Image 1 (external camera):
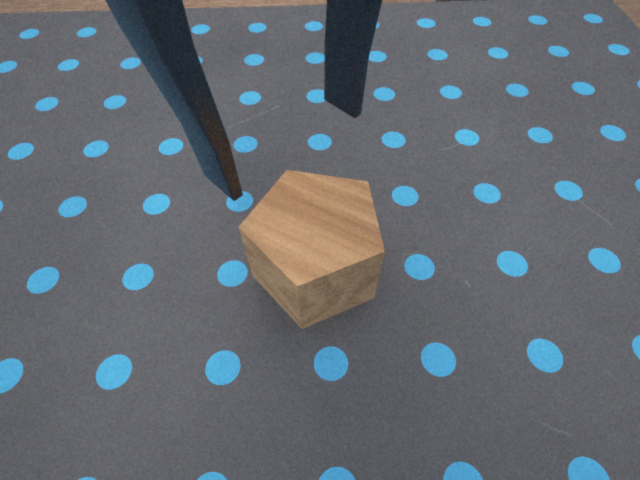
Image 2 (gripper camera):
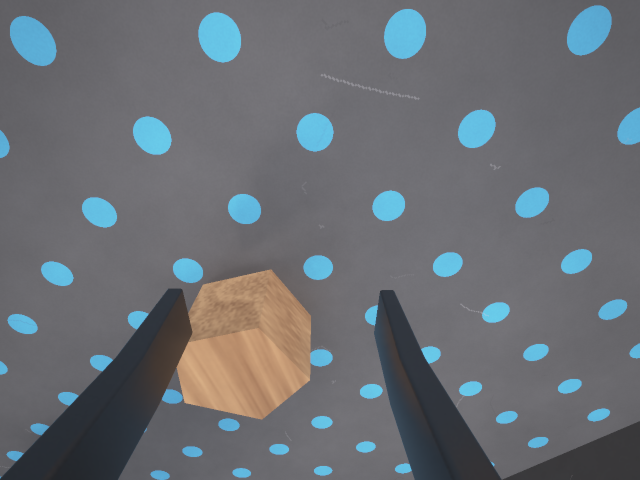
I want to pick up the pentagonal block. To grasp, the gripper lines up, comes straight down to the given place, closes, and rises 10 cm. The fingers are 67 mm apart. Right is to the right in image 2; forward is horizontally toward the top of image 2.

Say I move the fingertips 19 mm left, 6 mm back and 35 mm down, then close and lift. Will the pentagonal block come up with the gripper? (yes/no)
no

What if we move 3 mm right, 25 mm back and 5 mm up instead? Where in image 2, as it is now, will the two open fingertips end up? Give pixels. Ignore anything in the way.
[205, 372] and [382, 372]

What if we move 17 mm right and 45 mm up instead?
[194, 447] and [484, 446]

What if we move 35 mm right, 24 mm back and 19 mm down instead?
[292, 323] and [441, 324]

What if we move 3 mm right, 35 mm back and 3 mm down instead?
[215, 371] and [376, 371]
